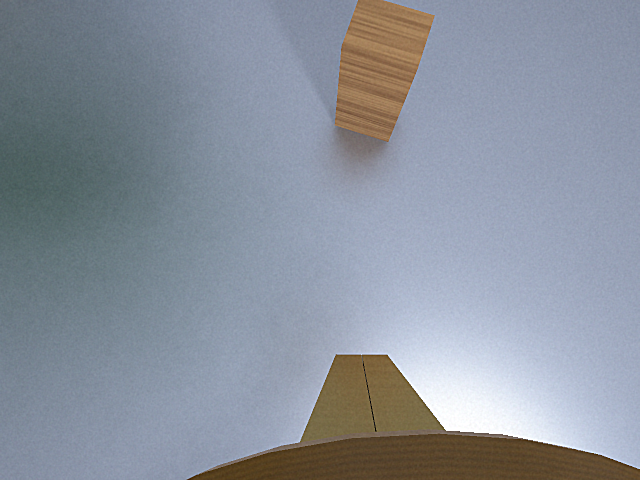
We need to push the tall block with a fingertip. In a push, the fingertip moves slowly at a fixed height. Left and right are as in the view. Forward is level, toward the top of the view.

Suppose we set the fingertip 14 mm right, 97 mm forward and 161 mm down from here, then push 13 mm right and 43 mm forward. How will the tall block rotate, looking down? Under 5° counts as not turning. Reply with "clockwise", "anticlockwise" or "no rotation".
anticlockwise
